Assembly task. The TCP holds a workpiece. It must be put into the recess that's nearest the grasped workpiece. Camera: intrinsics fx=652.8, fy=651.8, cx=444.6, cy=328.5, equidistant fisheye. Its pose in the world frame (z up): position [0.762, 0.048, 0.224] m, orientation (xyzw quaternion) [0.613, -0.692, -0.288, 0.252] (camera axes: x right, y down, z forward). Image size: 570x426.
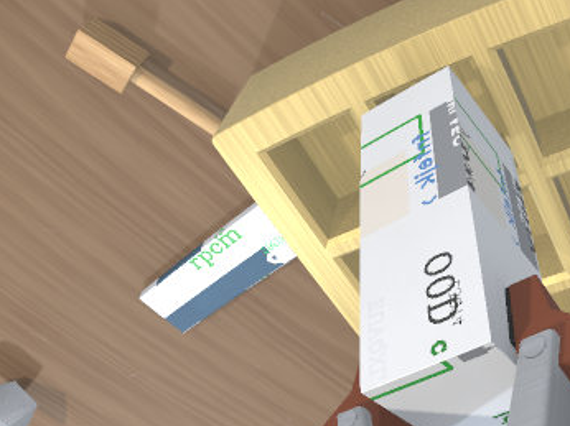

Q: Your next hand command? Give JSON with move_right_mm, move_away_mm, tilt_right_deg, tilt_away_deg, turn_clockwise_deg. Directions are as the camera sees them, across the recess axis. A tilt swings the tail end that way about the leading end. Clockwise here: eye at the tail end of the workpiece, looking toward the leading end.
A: {"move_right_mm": 2.6, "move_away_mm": 4.7, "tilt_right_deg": -5, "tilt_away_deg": -10, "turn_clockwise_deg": 7}
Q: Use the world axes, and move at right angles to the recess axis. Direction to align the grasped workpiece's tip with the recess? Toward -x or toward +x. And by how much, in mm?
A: -x, 5 mm
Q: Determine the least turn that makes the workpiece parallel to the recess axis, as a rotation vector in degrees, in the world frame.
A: [-4, 10, 0]
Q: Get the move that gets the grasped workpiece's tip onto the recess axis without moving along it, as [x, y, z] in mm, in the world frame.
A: [-5.0, -2.0, 0.0]
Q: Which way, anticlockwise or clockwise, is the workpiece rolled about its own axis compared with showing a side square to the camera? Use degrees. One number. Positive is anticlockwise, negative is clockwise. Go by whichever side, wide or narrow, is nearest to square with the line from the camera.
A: 26
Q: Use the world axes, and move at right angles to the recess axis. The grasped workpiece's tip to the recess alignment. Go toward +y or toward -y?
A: -y
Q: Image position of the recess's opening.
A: [448, 137]
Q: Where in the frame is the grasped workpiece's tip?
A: [439, 133]
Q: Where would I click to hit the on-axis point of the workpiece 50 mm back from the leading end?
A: [455, 262]
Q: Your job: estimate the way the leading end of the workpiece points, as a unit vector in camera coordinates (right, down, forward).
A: [-0.08, -0.81, 0.58]
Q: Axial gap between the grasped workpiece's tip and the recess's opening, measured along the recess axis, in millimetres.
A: 7 mm
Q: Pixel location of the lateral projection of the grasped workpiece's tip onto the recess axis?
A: [448, 147]
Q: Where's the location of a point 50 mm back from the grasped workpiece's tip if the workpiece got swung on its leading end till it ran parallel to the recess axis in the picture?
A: [437, 235]
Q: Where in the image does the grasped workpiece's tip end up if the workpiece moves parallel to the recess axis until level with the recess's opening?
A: [439, 123]
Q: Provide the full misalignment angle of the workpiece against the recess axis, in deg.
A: 11°
